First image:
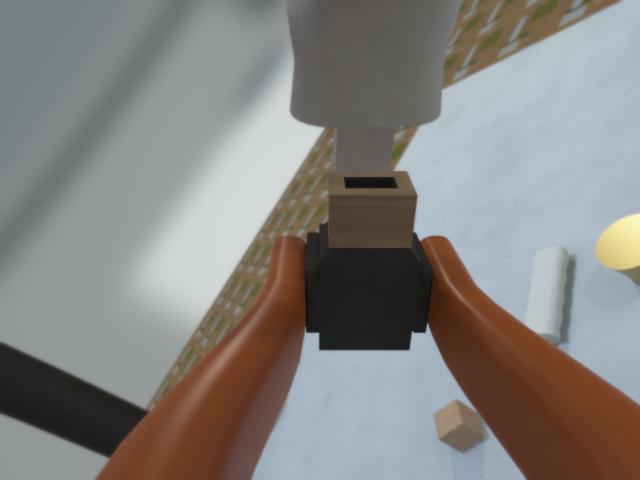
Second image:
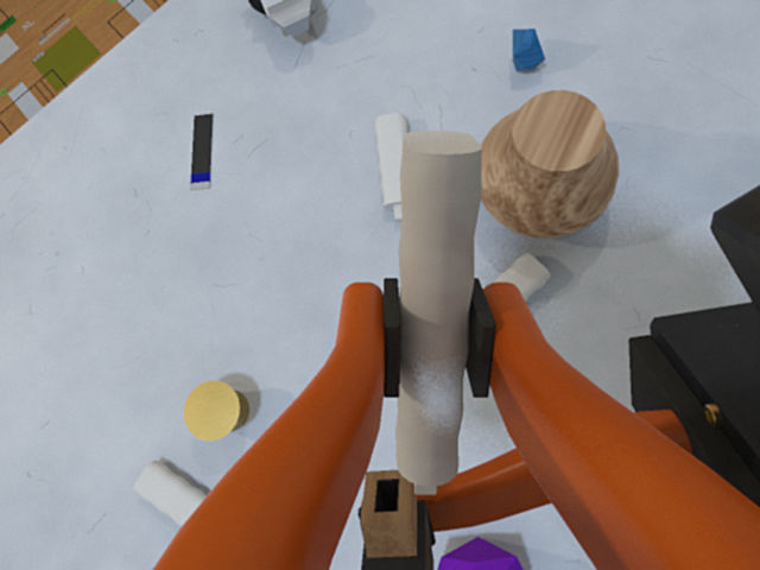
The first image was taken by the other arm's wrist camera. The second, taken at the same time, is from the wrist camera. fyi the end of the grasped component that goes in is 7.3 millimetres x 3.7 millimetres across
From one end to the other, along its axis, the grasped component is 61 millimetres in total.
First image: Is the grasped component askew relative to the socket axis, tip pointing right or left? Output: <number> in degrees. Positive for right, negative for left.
-1
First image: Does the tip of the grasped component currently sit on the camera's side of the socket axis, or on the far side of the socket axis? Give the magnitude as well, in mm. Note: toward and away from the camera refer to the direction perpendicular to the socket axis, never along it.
8.1 mm to the camera's side
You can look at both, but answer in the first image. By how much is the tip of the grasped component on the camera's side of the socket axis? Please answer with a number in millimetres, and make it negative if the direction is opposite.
+8.1
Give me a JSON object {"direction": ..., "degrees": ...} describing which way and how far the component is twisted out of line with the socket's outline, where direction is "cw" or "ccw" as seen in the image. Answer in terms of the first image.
{"direction": "ccw", "degrees": 3}
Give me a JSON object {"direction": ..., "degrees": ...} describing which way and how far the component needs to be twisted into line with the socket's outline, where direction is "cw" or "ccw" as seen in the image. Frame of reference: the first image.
{"direction": "cw", "degrees": 3}
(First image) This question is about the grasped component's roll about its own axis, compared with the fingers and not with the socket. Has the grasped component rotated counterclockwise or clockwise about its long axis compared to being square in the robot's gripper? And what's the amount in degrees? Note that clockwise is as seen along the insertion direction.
0°
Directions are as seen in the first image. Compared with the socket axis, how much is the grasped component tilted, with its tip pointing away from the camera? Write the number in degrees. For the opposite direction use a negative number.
+8
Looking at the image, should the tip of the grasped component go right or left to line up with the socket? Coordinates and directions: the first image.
right
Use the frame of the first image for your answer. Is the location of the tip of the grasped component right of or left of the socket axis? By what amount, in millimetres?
1.5 mm left
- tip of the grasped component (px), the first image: (360, 166)
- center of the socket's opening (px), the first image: (370, 182)
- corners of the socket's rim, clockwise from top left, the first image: (345, 177), (392, 177), (396, 187), (347, 187)
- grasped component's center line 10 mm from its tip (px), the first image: (366, 93)
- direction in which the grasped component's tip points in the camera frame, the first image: [-0.01, 0.78, 0.63]
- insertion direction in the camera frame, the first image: [0.00, 0.86, 0.51]
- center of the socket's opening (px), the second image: (387, 494)
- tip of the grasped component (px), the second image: (424, 480)
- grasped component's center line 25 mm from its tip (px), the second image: (429, 366)
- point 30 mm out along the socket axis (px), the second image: (362, 366)
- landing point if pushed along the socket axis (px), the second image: (427, 502)
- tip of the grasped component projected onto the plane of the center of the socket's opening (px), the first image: (359, 204)
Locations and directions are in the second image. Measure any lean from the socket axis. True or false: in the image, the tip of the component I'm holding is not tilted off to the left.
False
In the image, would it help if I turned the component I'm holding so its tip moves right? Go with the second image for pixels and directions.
Yes
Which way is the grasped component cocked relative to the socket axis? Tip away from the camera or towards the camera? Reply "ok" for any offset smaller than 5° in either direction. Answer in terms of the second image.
ok
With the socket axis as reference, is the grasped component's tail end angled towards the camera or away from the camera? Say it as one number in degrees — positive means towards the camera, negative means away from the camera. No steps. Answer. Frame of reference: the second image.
+1
